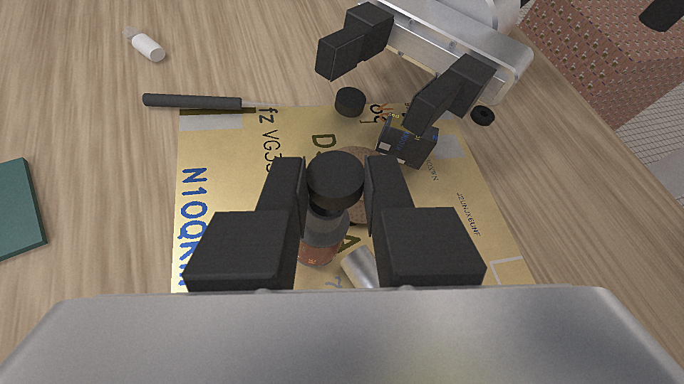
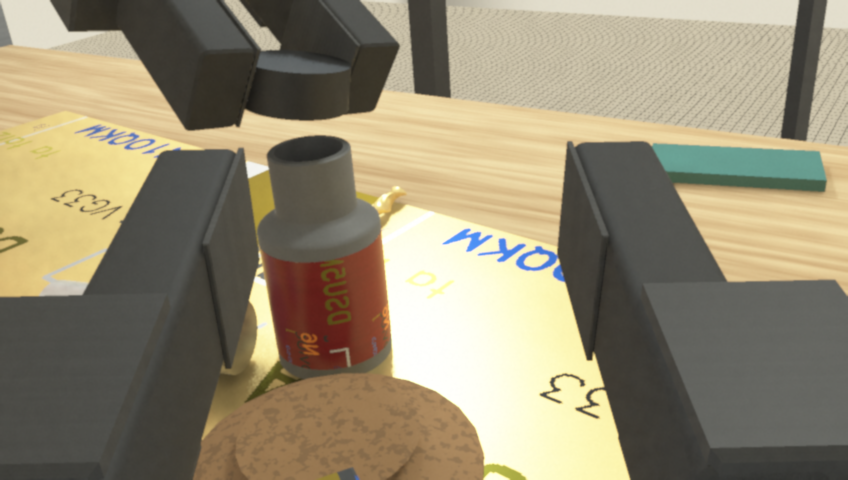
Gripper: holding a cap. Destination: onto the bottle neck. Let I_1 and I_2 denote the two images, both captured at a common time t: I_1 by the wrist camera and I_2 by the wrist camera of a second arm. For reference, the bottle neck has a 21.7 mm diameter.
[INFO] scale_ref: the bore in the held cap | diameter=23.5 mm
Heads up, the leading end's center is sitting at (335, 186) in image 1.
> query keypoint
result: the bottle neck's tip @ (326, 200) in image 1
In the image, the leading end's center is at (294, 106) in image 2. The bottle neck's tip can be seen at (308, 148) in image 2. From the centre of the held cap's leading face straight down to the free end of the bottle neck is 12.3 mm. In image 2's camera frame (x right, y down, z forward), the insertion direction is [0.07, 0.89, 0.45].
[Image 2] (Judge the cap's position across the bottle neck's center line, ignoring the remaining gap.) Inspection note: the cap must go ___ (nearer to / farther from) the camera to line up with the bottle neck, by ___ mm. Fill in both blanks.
Farther from, 2.6 mm
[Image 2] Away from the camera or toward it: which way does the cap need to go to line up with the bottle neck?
away
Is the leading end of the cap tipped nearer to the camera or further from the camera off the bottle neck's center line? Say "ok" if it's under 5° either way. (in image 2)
ok
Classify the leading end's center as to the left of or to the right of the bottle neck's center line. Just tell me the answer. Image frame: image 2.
Left
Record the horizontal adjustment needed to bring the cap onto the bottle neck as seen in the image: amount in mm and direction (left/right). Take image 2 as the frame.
2.0 mm right
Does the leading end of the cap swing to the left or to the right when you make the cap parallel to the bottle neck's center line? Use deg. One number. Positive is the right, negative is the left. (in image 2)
10
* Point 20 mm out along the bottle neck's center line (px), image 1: (331, 180)
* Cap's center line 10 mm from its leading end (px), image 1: (335, 174)
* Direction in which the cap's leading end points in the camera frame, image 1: [0.00, 0.55, 0.84]
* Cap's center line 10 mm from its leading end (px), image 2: (296, 66)
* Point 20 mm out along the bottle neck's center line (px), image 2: (298, 72)
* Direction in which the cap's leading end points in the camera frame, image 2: [-0.10, 0.92, 0.39]
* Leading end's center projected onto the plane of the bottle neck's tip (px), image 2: (301, 153)
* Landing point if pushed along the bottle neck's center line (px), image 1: (332, 199)
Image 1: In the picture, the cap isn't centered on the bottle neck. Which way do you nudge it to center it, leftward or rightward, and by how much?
Leftward, 2.7 mm
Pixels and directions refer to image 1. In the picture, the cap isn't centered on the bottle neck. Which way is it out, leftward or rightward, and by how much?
Rightward, 2.7 mm
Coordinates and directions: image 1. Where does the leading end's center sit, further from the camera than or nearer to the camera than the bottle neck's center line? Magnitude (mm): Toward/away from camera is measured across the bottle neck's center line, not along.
Further, 1.9 mm
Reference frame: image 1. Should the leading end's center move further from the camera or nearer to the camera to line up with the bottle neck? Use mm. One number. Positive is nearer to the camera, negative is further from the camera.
1.9
